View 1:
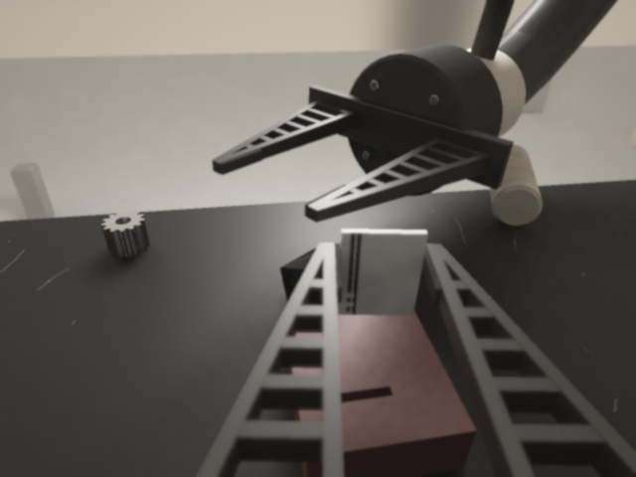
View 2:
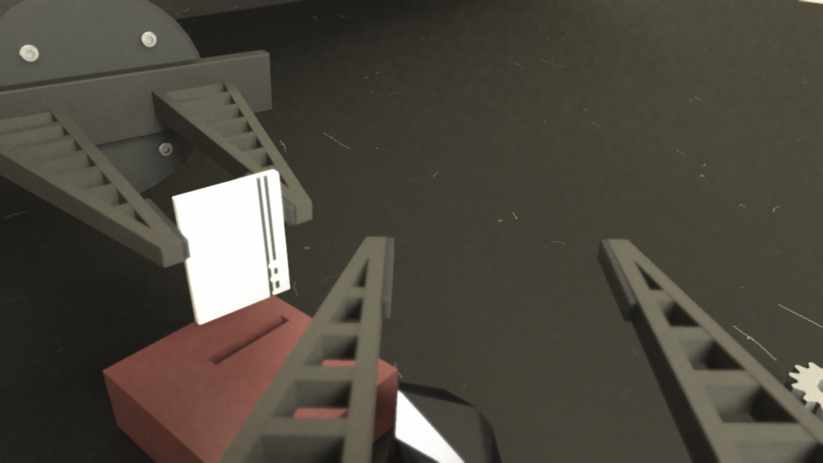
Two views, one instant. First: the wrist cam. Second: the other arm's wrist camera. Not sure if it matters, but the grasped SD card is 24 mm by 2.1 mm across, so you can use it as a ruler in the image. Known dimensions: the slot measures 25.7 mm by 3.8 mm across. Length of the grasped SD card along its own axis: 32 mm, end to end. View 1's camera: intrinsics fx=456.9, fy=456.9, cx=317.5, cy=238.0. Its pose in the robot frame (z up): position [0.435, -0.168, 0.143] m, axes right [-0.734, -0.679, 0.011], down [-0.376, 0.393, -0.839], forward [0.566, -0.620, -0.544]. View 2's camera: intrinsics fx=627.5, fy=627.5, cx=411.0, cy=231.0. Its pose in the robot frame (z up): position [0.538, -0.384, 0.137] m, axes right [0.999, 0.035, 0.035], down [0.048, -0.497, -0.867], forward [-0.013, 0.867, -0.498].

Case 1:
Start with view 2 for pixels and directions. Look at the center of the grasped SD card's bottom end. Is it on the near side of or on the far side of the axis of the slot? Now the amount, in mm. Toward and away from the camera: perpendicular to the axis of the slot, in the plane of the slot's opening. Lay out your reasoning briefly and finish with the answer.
View 2: bottom at (244, 304), slot at (250, 338)
View 1: bottom at (374, 313), slot at (353, 396)
Let g be the gap along the axis, d the offset away from view 2's camera, and s the offset to the right in view 2
s ≈ -0.4 mm
In view 2 it looks 8.4 mm out along the axis: 0.78 g + 0.63 d = 8.4
In view 1 it looks 25.7 mm out along the axis: 0.62 g - 0.75 d + 0.22 s = 25.7
Solving: g = 23.1 mm, d = -15.3 mm
Final answer: 15.3 mm to the near side
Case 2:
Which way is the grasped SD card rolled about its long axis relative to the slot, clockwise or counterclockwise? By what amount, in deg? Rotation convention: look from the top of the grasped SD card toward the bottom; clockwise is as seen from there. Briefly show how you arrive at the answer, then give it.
Across its bottom, its midline runs from (197, 323) to (287, 287)
Matched to the slot, that would run from (202, 327) to (282, 284)
So it's rolled about 11° clockwise
Final answer: 11° clockwise
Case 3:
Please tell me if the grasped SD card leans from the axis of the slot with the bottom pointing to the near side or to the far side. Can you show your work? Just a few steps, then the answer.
If it were straight, the grasped SD card would be seen about 54° from end-on
It's seen about 57° from end-on
Its top leans 57 - 54 = 3° to the far side, so its bottom points to the near side
Final answer: Near side
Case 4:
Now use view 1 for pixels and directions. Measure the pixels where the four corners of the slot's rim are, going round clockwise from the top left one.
(312, 396), (389, 386), (393, 395), (314, 406)
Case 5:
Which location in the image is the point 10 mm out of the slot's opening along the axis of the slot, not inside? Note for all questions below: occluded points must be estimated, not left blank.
(354, 375)
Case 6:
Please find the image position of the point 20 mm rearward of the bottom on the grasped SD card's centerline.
(380, 264)
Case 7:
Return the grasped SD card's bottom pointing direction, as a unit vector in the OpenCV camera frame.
[-0.01, 0.81, 0.58]
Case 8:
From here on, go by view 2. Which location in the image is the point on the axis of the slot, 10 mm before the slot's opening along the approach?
(247, 310)
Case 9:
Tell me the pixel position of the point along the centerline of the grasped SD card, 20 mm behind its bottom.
(234, 231)
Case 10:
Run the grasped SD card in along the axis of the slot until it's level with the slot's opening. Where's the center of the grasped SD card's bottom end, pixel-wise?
(253, 375)
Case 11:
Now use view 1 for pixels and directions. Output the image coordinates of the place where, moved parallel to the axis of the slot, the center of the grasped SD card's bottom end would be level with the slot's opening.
(369, 363)
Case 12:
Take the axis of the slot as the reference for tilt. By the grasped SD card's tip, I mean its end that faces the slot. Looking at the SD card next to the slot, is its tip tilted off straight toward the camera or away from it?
Its tip is tilted off away from the camera.
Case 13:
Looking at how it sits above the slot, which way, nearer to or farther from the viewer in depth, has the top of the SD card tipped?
Toward the viewer
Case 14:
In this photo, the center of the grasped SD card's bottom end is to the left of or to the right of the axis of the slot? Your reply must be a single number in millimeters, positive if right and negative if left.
4.4
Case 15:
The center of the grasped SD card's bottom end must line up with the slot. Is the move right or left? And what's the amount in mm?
4.4 mm left
